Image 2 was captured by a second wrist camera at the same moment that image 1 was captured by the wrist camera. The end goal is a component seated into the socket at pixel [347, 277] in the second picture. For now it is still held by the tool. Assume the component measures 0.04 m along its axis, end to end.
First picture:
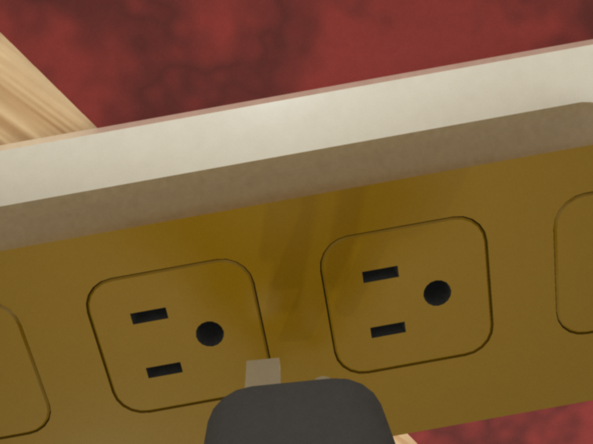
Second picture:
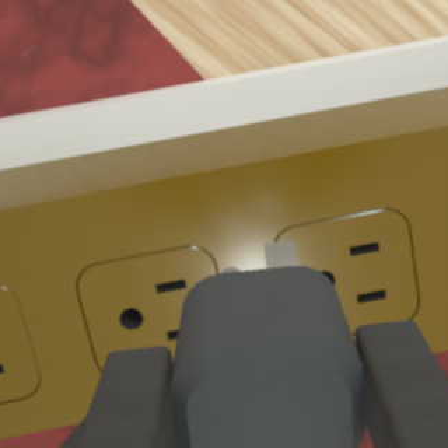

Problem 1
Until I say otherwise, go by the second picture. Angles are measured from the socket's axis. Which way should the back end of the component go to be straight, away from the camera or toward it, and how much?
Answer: Toward the camera, 3.4 degrees.

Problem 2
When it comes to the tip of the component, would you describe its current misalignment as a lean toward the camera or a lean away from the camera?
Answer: Toward

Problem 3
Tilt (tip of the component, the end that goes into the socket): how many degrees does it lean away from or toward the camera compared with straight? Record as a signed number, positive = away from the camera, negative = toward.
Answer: -3.4°

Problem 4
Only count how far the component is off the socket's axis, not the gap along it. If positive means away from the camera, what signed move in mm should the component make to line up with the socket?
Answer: +12.4 mm

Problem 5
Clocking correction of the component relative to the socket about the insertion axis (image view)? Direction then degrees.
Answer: CCW 5.4 deg

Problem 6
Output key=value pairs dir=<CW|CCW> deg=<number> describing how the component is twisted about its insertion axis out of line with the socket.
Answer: dir=CW deg=5.4

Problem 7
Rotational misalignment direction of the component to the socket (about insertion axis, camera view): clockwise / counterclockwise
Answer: clockwise

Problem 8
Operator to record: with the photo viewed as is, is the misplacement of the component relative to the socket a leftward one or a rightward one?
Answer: Leftward

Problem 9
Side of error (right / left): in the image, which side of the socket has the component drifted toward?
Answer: Left
